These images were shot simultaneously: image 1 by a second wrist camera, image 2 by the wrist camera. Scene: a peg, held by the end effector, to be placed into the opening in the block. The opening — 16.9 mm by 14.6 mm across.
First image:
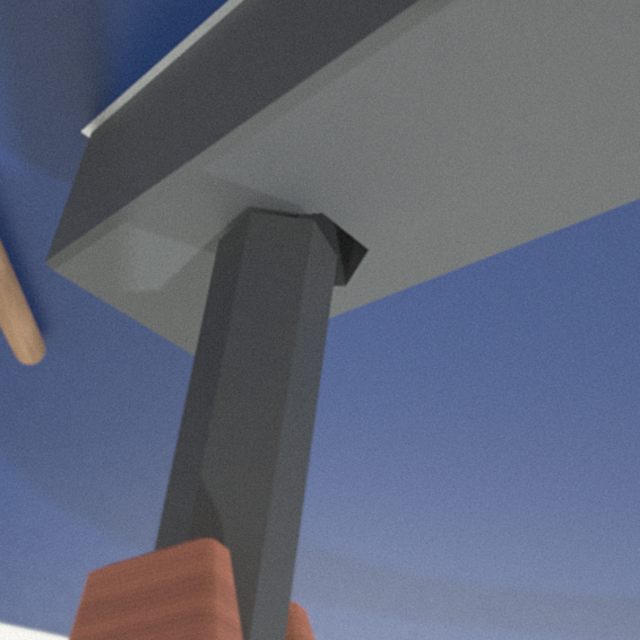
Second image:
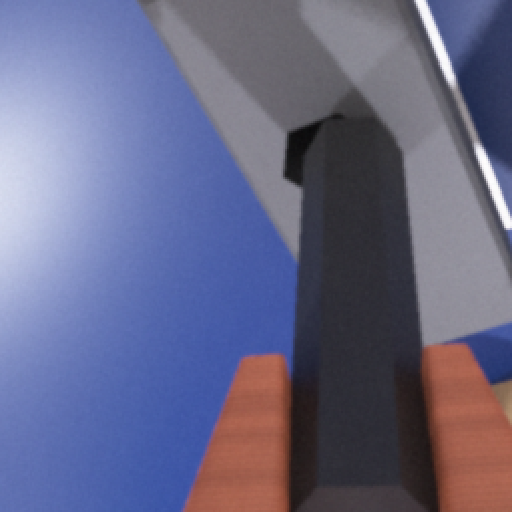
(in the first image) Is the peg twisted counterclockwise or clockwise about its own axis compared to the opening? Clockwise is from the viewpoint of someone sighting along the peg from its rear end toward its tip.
Clockwise
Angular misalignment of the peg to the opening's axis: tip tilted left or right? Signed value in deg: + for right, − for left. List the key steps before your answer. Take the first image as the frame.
Tip at x=277, y=248
30 mm back along its center line: x=239, y=470
If it were straight, that would be at x=230, y=466
The difference has a component of 9.5 px right
At about 9.14 px/mm, that's 9.5 / 9.14 = 1.0 mm
Its rear end leans asin(1.0 / 30) = 2° that way, so its tip points left
Final answer: -2
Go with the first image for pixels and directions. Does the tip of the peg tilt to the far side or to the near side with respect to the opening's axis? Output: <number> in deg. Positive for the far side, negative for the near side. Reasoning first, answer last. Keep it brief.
Tip at x=277, y=248
30 mm back along its center line: x=239, y=470
If it were straight, that would be at x=230, y=466
The difference has a component of 1.6 px to the far side
At about 3.35 px/mm, that's 1.6 / 3.35 = 0.5 mm
Its rear end leans asin(0.5 / 30) = 1° that way, so its tip points to the near side
Final answer: -1
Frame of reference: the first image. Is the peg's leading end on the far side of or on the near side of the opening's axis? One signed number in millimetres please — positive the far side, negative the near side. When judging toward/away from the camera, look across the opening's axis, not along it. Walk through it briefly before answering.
The first image: tip at x=277, y=248, opening at x=302, y=253
The second image: tip at x=353, y=154, opening at x=332, y=159
Let g be the gap along the axis, d the offset away from the first image's camera, and s the offset to the right in the first image
s ≈ -3.1 mm
In the first image it looks -0.1 mm out along the axis: 0.8 g + 0.6 d + 0.01 s = -0.1
In the second image it looks 3.2 mm across the axis (right is positive): -0.87 d - 0.49 s = 3.2
Solving: g = 1.4 mm, d = -1.9 mm
Final answer: -1.9
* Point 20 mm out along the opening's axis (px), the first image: x=274, y=390
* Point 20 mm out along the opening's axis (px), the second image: x=335, y=243
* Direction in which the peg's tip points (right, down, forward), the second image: [0.03, -0.62, 0.79]
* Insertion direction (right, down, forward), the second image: [0.00, -0.60, 0.80]
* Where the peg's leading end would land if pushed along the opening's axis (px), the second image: x=352, y=149
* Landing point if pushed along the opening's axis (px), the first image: x=279, y=239
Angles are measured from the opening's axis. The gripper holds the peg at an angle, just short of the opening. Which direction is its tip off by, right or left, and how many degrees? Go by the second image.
Right, 2 degrees
